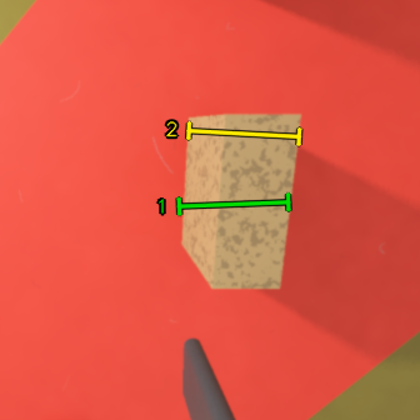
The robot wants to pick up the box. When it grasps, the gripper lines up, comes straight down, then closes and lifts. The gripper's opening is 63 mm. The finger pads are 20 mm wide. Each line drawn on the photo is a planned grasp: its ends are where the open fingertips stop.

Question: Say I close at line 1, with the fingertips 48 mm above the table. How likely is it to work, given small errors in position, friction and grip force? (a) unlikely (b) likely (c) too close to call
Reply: b
